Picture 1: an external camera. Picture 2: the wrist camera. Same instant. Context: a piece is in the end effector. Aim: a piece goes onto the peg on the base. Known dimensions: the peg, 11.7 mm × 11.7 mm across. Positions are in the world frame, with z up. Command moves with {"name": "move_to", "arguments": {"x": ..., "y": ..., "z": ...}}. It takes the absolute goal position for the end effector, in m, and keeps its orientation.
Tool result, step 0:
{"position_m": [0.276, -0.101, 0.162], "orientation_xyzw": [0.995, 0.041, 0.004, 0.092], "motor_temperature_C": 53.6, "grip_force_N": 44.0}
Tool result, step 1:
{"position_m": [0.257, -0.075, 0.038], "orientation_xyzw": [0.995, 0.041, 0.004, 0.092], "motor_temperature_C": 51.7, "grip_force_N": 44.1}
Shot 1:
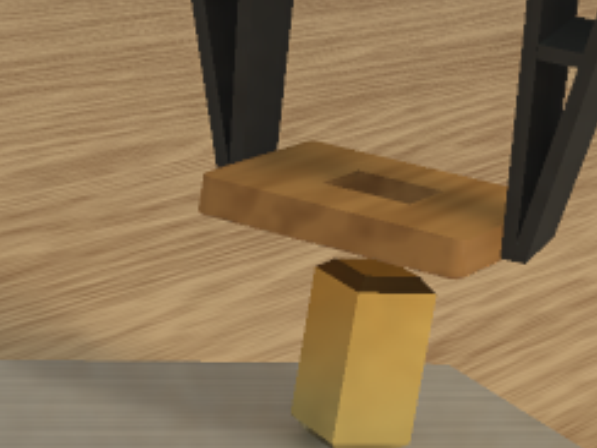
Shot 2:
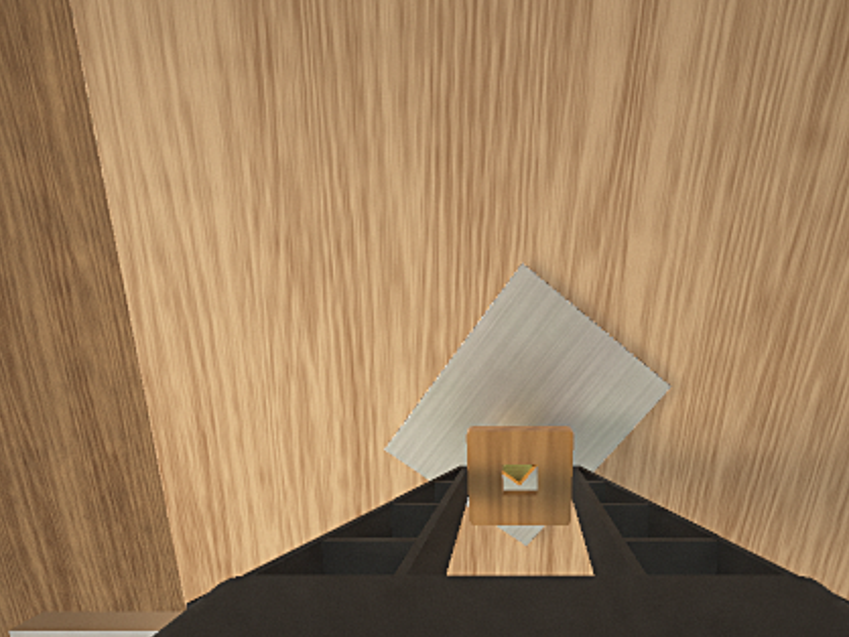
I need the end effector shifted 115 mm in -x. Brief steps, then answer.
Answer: Now at [0.257, -0.075, 0.038]
Move by [-0.115, 0.000, 0.000]
x: 0.257 - 0.115 = 0.142
y: -0.075 + 0.000 = -0.075
z: 0.038 + 0.000 = 0.038
Answer: {"name": "move_to", "arguments": {"x": 0.142, "y": -0.075, "z": 0.038}}

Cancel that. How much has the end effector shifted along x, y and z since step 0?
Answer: [-0.019, 0.026, -0.124]

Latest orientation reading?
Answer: [0.995, 0.041, 0.004, 0.092]
